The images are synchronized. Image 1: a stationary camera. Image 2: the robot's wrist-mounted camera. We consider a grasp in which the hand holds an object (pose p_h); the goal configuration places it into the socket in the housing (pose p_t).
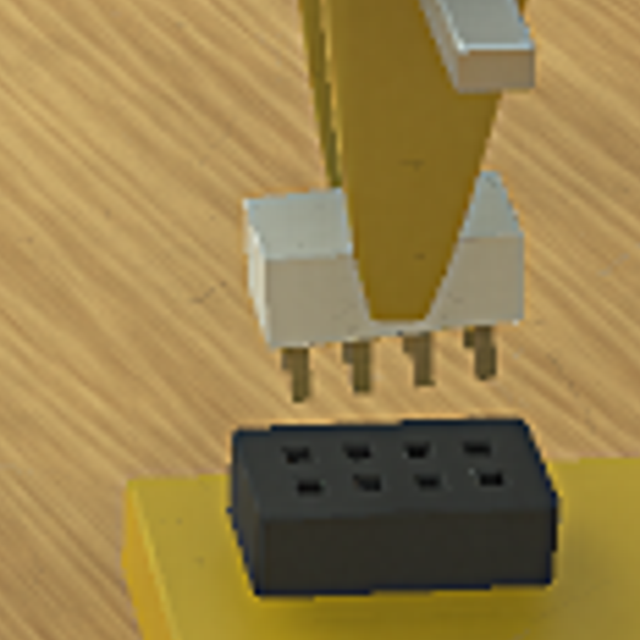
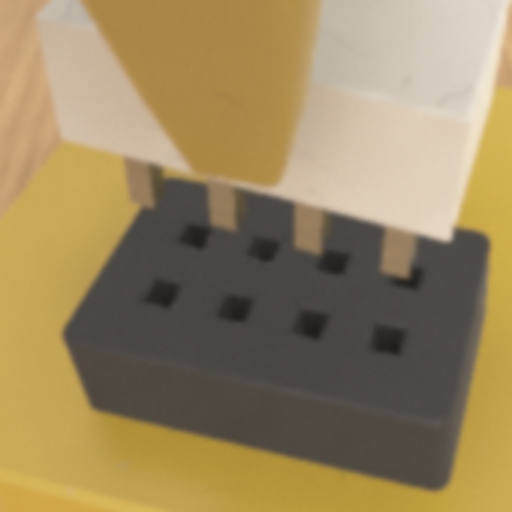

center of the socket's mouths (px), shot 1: (395, 465)
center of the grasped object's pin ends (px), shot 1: (387, 370)
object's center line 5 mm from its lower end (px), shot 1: (386, 336)
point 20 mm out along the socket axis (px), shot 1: (406, 331)
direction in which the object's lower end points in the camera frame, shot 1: [0.07, 0.81, 0.58]
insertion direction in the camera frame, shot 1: [-0.03, 0.82, 0.57]
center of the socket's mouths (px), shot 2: (285, 281)
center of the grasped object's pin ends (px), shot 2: (285, 197)
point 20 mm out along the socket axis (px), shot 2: (264, 140)
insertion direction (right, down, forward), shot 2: [0.02, 0.79, 0.61]
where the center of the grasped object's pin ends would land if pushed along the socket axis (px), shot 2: (298, 291)
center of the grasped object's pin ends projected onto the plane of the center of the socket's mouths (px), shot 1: (380, 462)

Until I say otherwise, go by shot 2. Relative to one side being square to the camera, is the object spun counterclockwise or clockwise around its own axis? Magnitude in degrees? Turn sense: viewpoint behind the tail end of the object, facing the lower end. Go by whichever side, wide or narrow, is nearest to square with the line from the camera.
clockwise, 21°

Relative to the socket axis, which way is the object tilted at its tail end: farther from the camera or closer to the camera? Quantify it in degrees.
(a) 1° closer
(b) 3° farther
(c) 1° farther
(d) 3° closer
d

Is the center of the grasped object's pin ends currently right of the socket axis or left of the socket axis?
right

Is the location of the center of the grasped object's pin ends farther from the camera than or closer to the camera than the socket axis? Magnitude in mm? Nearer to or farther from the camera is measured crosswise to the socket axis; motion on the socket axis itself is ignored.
closer, 1.6 mm
